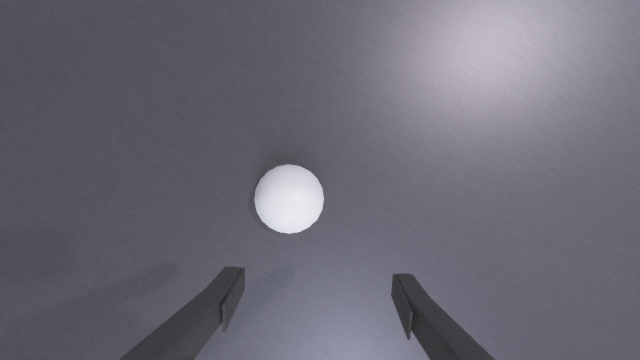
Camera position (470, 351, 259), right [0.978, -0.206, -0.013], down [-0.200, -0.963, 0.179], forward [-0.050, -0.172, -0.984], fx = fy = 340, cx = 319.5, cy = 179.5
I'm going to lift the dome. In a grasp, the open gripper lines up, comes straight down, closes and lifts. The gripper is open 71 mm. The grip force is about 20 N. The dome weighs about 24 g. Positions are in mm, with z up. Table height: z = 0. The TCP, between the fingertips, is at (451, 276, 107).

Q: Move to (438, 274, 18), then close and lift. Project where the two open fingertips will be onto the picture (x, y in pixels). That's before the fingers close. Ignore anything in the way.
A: (256, 228) and (352, 232)

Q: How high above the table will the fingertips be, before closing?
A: 18 mm

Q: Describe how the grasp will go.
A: It slips out as the fingers close.
